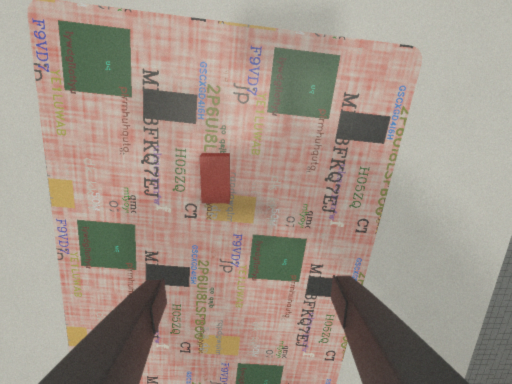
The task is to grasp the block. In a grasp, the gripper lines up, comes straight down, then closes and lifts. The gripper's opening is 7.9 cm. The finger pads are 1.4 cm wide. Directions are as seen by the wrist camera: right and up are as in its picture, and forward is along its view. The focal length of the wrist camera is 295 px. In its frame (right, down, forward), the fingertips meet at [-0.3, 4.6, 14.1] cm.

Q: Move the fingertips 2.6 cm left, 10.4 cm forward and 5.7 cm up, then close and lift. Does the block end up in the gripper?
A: Yes.

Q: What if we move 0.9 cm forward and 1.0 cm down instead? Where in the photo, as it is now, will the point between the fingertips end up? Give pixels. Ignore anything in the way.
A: [249, 302]
